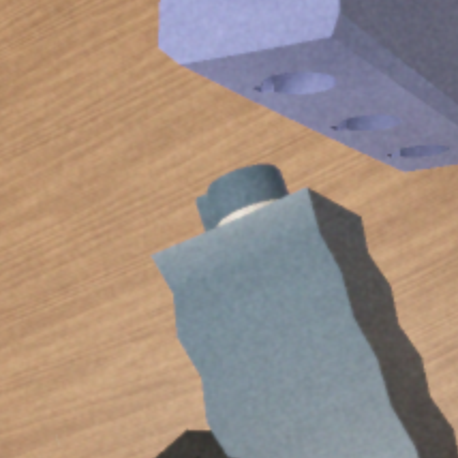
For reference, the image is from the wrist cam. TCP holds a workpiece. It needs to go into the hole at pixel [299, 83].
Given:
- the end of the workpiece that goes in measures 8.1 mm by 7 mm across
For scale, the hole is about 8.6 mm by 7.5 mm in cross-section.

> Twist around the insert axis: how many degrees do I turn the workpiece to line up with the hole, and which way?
7°, counterclockwise
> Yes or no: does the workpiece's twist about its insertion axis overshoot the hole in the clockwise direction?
Yes
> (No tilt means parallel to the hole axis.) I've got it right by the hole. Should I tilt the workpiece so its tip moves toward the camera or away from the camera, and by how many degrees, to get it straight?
Tip toward the camera, 9°
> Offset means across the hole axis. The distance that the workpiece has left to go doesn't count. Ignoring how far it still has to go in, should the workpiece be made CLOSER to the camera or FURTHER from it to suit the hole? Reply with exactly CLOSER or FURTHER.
FURTHER
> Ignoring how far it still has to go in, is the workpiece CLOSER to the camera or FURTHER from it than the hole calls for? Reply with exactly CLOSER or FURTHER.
CLOSER
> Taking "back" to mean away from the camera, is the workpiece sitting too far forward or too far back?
too far forward
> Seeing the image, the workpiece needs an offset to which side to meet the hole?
The right
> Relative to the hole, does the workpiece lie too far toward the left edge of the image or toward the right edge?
It lies too far toward the left edge.
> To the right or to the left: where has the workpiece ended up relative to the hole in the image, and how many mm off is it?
To the left, 6 mm
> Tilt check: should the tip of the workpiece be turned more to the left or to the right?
right
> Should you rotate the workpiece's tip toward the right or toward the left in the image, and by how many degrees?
Toward the right, 18°
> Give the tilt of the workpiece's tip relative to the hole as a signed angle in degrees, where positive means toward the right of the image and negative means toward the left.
-18°
